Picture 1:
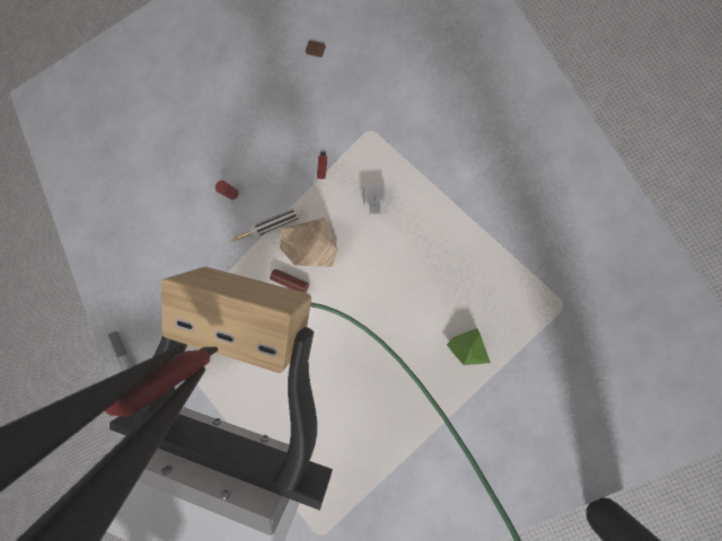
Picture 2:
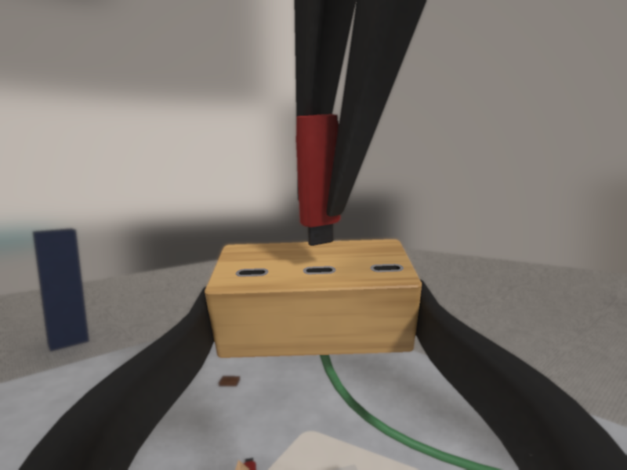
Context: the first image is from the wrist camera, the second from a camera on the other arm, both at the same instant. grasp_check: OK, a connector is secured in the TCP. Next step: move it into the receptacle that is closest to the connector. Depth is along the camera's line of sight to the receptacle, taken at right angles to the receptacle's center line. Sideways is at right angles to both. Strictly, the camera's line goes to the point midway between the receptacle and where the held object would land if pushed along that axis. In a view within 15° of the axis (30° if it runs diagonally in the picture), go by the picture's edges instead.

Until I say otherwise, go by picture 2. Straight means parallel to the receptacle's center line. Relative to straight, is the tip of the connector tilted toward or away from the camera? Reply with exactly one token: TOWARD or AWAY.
TOWARD
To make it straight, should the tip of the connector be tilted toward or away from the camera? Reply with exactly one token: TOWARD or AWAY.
AWAY
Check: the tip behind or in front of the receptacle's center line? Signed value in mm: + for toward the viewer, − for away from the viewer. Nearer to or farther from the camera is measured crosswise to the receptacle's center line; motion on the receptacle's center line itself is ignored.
0.2
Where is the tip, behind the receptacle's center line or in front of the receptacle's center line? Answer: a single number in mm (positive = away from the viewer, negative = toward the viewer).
-0.2
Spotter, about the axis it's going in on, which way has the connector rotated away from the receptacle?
Counterclockwise
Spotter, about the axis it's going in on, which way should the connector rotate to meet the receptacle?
Clockwise
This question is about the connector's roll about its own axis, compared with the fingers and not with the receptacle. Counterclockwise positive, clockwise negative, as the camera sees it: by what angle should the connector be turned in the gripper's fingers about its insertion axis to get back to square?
26°
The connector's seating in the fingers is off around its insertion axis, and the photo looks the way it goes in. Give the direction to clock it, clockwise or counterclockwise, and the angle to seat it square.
counterclockwise, 26°
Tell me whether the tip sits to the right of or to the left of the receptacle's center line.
right
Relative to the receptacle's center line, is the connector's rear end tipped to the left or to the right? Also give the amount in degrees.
0 deg
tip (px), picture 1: [210, 349]
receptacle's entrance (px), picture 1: [224, 337]
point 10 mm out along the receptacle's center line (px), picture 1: [209, 348]
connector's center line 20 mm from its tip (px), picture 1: [170, 374]
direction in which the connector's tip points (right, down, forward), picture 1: [0.19, -0.18, 0.97]
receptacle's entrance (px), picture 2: [319, 270]
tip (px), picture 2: [321, 243]
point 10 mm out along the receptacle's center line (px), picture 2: [318, 242]
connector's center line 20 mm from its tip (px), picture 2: [319, 180]
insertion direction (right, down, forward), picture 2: [0.03, 0.90, 0.44]
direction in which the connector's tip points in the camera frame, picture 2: [0.04, 0.92, 0.38]
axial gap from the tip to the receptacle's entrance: 10.0 mm
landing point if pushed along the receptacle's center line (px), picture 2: [321, 270]
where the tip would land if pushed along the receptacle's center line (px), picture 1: [226, 338]
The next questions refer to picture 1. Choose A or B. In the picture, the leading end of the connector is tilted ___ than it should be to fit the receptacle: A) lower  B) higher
A
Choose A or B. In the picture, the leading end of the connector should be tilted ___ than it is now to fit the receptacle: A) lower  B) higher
B
